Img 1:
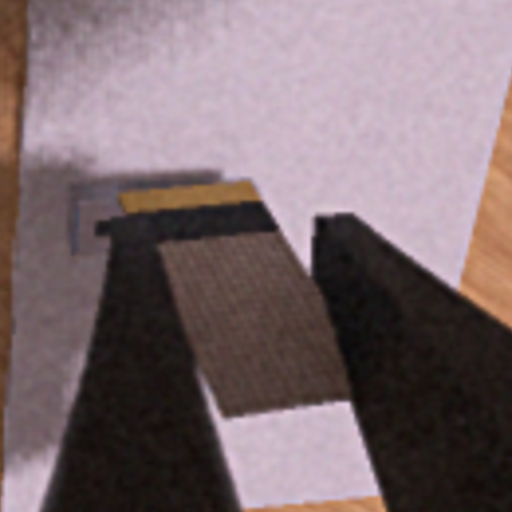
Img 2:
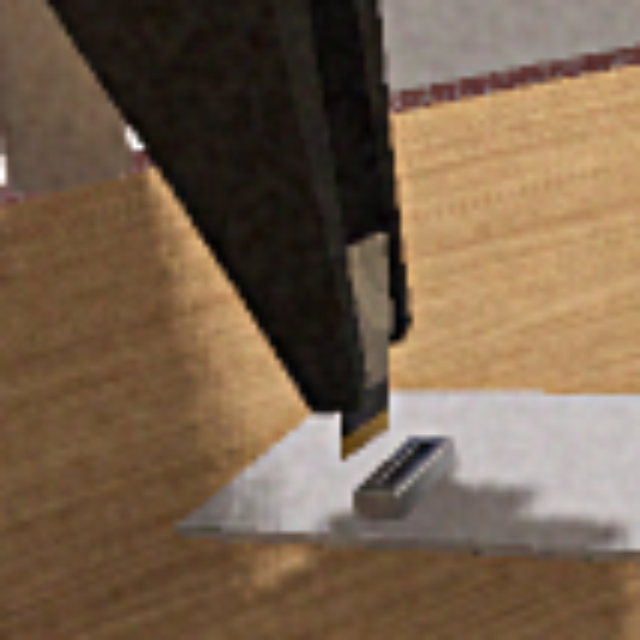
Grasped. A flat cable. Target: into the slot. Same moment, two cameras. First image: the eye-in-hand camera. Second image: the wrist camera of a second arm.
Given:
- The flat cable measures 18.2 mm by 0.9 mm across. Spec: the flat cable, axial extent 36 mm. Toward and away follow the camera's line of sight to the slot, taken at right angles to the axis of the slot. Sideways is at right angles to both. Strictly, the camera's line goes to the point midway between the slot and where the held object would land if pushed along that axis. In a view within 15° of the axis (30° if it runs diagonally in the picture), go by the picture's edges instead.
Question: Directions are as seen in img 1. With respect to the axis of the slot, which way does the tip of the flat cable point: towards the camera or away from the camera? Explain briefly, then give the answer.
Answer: If it were straight, the flat cable would be seen about 35° from end-on
It's seen about 44° from end-on
Its rear end leans 44 - 35 = 9° away from the camera, so its tip points towards the camera
Final answer: towards

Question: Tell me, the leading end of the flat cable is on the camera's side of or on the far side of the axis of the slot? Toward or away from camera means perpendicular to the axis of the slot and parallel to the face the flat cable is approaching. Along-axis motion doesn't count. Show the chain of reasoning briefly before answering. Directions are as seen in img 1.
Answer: Img 1: tip at (184, 189), slot at (169, 226)
Img 2: tip at (364, 444), slot at (404, 462)
Let g be the gap along the axis, d the offset away from img 1's camera, and s the offset to the right in img 1
s ≈ 4.1 mm
In img 1 it looks -3.3 mm out along the axis: 0.59 g + 0.81 d - 0.02 s = -3.3
In img 2 it looks 4.0 mm out along the axis: 0.93 g + 0.02 d + 0.36 s = 4.0
Solving: g = 2.8 mm, d = -6.0 mm
Final answer: camera's side

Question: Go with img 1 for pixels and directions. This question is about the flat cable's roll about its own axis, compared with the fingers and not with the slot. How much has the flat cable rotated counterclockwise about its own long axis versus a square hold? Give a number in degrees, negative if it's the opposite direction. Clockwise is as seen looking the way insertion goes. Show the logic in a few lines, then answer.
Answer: Across its tip, its midline runs from (117, 195) to (249, 183)
Square in the fingers, that would run from (116, 201) to (250, 177)
So it's rolled about 6° clockwise
Final answer: -6

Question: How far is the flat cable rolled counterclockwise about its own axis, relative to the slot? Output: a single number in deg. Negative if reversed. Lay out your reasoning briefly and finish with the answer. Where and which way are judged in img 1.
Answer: Across its tip, its midline runs from (117, 195) to (249, 183)
Matched to the slot, that would run from (117, 195) to (249, 183)
So it's rolled about 0°
Final answer: 0

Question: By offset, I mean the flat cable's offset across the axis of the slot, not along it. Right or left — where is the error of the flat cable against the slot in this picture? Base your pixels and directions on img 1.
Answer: Right

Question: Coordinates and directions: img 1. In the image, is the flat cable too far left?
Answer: No
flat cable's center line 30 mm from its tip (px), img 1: (279, 359)
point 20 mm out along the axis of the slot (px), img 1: (214, 316)
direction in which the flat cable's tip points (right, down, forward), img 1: [-0.26, -0.53, 0.80]
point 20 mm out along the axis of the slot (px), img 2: (389, 351)
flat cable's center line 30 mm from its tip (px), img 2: (369, 274)
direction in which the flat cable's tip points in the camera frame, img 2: [-0.06, 0.94, 0.34]
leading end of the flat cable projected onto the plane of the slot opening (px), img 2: (367, 459)
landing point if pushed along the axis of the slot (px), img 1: (178, 178)

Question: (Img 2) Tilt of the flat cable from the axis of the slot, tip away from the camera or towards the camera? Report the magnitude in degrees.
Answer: towards, 1°
